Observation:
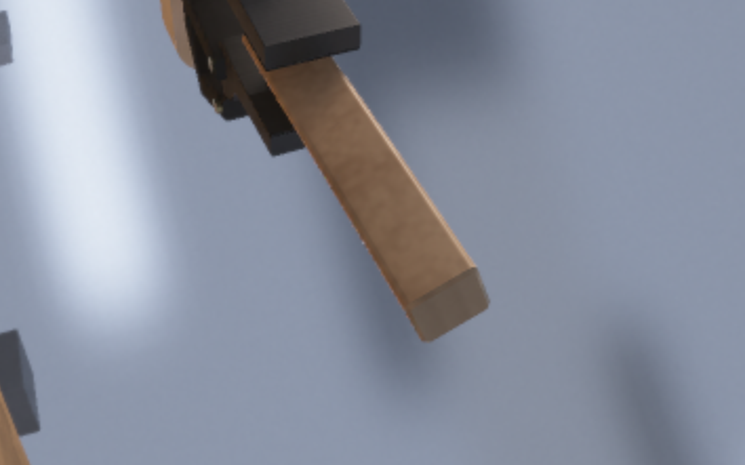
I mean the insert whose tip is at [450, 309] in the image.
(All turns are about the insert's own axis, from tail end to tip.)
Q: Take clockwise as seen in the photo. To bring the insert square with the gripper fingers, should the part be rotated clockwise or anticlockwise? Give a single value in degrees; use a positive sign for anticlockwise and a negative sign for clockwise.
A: -20
